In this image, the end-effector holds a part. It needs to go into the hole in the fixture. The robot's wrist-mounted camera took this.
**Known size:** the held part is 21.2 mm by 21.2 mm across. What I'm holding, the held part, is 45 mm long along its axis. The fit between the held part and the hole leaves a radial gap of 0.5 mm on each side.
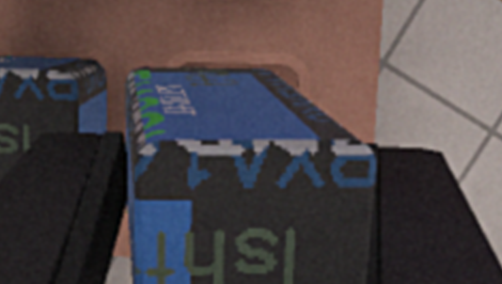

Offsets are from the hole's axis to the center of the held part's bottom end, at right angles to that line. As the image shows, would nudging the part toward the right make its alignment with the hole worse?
No
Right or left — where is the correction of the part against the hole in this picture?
Right
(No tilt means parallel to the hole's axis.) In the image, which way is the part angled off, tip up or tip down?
Tip up
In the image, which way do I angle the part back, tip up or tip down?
Tip down
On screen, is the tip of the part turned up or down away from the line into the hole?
up
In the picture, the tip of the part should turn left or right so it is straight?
right
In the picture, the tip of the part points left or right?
left
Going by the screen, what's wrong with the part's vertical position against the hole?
It's high
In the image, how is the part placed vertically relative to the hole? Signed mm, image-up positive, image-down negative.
+1.9 mm
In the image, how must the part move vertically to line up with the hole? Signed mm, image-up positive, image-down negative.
-1.9 mm
